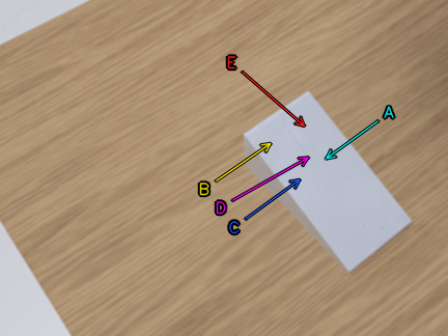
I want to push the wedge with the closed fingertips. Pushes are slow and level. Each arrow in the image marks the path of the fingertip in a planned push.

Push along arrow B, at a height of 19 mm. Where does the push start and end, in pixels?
From [216, 181] to [270, 143]

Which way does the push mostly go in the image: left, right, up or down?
right

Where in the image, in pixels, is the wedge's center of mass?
[312, 169]

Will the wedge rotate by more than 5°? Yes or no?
Yes
